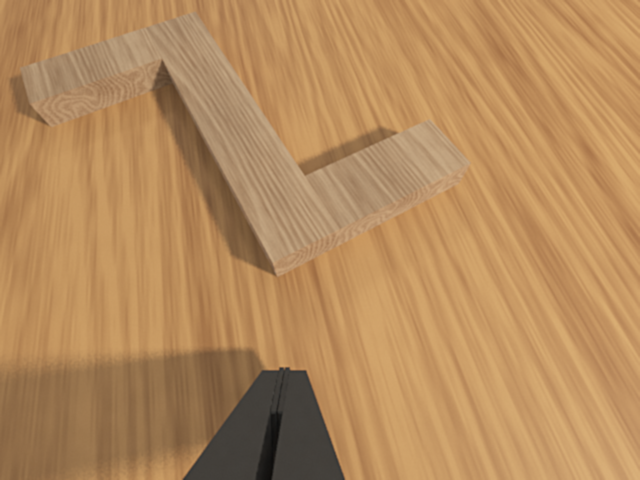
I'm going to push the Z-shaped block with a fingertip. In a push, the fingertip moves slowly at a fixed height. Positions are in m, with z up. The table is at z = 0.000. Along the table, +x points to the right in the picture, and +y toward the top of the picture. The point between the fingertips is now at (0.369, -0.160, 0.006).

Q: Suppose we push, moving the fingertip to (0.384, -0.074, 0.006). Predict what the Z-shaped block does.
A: It slides, and turns counterclockwise by about 20° (seen from above).

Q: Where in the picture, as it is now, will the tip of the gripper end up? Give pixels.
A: (334, 149)

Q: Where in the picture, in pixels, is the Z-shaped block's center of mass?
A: (229, 123)
